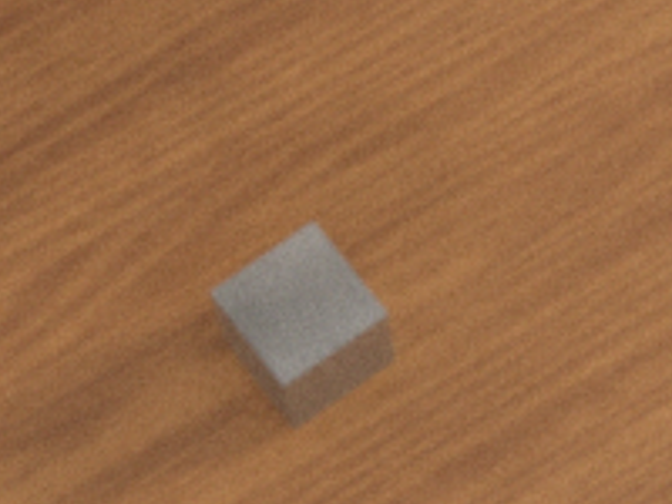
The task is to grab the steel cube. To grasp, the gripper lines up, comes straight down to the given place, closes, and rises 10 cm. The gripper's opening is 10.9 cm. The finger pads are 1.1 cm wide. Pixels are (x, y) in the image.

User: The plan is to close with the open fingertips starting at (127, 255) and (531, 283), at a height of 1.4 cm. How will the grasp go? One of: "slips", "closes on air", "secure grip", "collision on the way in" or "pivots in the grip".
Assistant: slips
